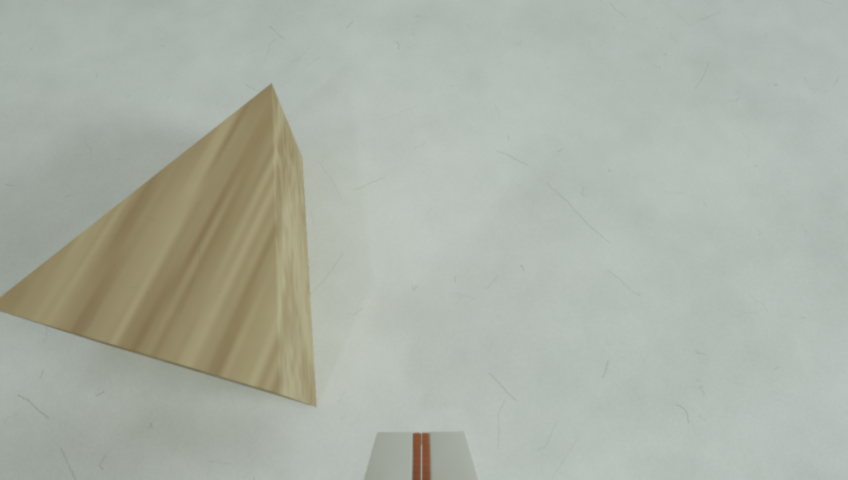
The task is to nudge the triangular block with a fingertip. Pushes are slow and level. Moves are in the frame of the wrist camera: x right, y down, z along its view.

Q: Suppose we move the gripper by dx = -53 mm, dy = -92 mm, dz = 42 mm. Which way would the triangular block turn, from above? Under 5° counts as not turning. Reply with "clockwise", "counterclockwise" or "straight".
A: counterclockwise
